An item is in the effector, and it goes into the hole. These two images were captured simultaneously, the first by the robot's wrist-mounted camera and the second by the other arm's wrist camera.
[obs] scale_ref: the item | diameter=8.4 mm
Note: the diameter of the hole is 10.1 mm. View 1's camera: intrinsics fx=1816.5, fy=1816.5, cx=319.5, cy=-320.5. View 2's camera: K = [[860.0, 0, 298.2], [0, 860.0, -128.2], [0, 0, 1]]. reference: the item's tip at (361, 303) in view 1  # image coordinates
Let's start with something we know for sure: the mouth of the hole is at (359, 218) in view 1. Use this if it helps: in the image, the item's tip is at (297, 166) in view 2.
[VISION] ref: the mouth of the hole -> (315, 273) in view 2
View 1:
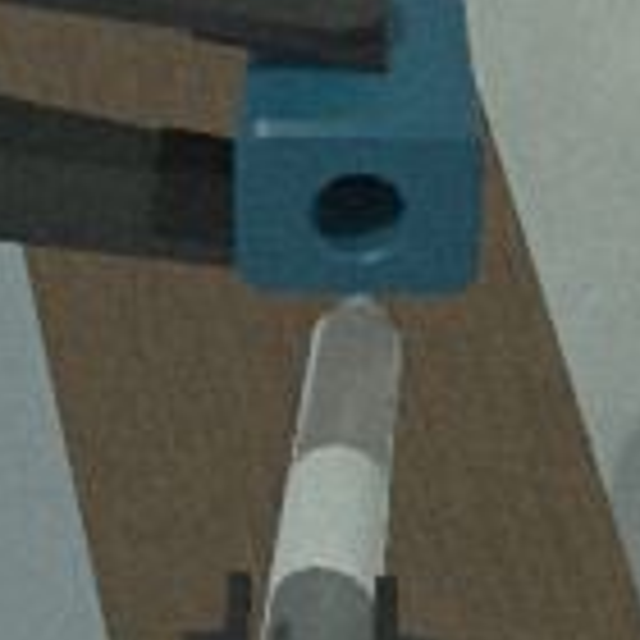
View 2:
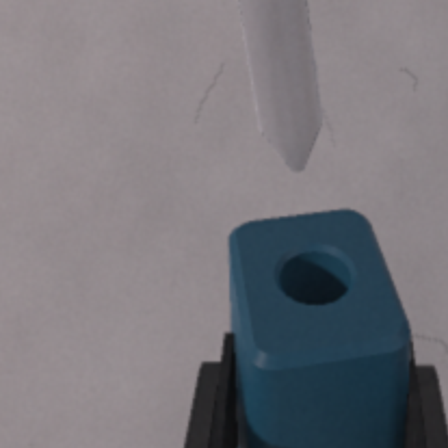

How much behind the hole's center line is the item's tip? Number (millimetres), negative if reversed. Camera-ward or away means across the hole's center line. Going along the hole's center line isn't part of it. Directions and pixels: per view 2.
0
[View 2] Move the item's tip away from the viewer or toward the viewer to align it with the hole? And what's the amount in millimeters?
0 mm
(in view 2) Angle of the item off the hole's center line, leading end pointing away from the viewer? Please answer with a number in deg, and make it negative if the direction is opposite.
6
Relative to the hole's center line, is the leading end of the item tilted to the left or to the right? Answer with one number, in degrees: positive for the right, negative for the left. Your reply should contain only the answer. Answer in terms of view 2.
7
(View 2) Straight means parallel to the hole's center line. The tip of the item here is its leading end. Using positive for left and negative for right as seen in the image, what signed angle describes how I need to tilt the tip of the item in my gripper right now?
7°
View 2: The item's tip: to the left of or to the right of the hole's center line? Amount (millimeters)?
left, 2 mm
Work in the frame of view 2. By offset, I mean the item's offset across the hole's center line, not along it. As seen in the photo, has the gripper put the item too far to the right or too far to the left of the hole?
It has put it too far to the left.
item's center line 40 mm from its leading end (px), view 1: (327, 571)
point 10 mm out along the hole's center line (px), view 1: (360, 275)
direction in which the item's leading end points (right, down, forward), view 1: [0.09, -0.18, 0.98]
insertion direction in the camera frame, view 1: [0.01, -0.31, 0.95]
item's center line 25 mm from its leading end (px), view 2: (273, 6)
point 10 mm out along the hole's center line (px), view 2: (315, 213)
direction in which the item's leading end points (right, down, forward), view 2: [0.11, 0.91, 0.40]
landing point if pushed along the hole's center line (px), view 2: (297, 275)
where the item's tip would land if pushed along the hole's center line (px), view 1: (360, 198)
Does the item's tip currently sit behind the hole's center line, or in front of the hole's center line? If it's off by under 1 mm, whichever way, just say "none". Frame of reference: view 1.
in front
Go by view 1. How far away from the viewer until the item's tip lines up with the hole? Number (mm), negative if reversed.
3
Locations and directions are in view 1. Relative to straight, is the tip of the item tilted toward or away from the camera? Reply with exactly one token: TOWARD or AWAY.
AWAY
